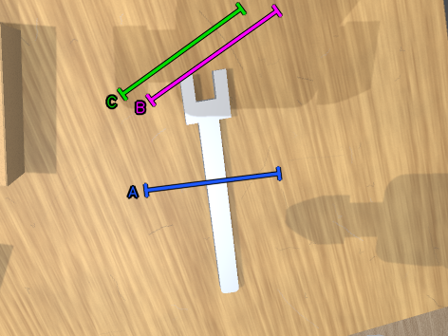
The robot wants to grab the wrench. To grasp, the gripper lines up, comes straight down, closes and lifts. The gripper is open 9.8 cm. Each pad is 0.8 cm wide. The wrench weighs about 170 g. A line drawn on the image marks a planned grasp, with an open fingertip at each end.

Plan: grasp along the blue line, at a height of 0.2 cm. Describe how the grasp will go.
It's held firmly, and lifts cleanly.
